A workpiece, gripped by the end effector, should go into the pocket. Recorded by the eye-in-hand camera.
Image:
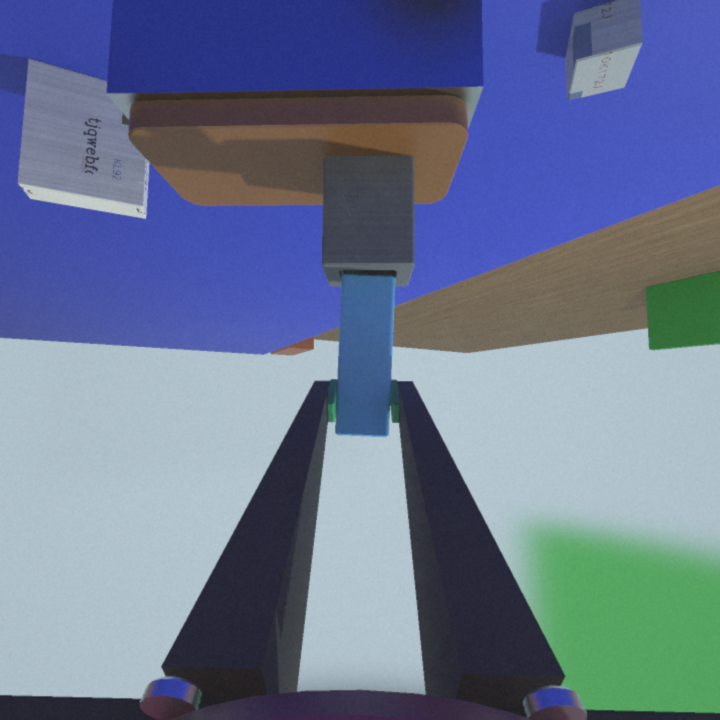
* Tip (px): [368, 279]
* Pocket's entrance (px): [368, 276]
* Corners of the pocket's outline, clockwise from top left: [338, 269], [397, 269], [394, 282], [341, 282]
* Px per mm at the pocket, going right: 3.1
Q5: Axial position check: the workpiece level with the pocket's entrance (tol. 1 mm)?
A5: Yes
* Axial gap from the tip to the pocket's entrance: 0.7 mm
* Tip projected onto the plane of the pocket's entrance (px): [368, 276]
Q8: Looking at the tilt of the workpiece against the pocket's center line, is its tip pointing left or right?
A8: Right
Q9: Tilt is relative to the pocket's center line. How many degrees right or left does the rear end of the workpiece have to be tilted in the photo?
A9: 2° right.
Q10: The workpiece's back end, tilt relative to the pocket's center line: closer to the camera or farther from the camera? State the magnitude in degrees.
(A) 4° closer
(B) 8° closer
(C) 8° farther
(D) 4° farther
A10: D
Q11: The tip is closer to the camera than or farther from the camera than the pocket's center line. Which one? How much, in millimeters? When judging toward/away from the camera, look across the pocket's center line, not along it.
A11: 0.2 mm farther
